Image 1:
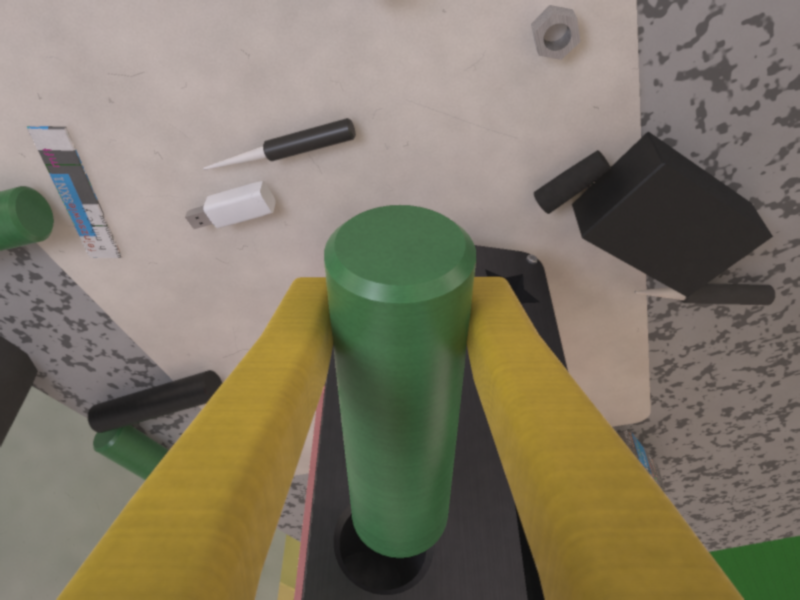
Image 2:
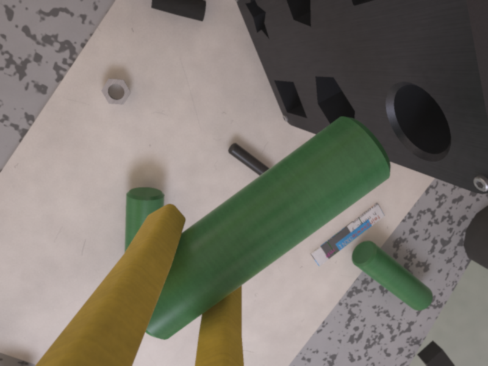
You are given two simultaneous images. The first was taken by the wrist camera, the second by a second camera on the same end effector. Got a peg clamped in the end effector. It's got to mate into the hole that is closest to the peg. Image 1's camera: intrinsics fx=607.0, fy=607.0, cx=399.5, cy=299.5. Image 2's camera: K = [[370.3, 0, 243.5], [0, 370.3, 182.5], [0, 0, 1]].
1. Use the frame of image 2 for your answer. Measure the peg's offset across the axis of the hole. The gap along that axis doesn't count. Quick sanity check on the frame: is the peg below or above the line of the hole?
Above
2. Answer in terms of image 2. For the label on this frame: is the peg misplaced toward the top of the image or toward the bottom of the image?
Top
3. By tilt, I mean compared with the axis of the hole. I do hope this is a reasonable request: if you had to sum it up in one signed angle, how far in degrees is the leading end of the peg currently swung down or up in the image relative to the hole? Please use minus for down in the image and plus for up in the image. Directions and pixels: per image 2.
+7°
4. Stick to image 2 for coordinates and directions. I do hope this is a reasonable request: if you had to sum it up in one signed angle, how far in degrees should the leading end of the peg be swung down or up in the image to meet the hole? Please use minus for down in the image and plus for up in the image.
-7°
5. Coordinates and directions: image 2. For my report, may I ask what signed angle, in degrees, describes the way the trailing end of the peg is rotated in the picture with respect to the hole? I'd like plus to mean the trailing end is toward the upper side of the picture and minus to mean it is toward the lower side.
-7°
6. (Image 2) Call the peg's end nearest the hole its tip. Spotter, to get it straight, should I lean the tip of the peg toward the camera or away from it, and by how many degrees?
Away from the camera, 7°
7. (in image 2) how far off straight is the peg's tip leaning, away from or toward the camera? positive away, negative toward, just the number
-7°
